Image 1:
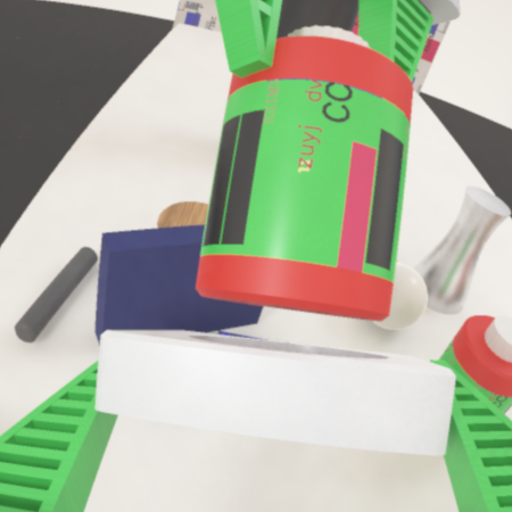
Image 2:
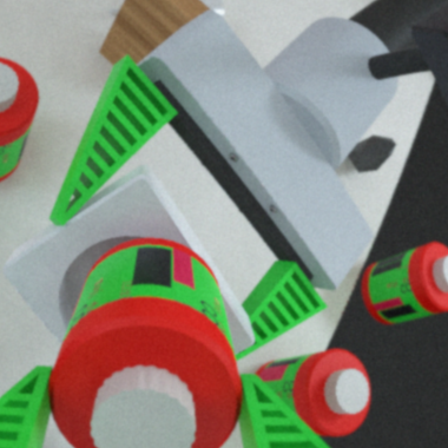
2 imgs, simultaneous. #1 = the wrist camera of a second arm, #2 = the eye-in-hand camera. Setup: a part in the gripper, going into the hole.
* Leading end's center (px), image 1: (291, 308)
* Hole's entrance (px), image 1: (289, 346)
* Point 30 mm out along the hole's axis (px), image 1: (298, 256)
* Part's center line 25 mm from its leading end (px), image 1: (302, 228)
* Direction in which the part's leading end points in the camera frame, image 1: [-0.14, 0.99, 0.00]
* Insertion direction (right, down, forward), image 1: [-0.11, 0.99, -0.02]
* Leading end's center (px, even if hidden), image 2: (151, 302)
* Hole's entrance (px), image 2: (130, 305)
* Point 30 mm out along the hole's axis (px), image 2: (126, 338)
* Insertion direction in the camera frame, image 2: [-0.01, -0.46, 0.89]
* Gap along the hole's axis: 12.0 mm
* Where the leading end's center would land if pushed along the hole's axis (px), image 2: (152, 291)
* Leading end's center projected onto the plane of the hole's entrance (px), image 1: (287, 348)
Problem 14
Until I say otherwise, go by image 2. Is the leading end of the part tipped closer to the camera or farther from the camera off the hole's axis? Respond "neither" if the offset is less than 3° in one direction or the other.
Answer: neither
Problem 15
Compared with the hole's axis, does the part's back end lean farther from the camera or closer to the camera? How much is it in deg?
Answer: 2° closer
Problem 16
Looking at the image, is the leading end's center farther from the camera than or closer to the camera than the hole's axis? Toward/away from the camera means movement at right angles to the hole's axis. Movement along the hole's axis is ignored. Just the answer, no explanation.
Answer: Closer
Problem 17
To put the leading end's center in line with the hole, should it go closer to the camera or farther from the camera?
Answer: Farther
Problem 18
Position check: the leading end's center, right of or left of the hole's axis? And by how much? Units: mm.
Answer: 9.0 mm right
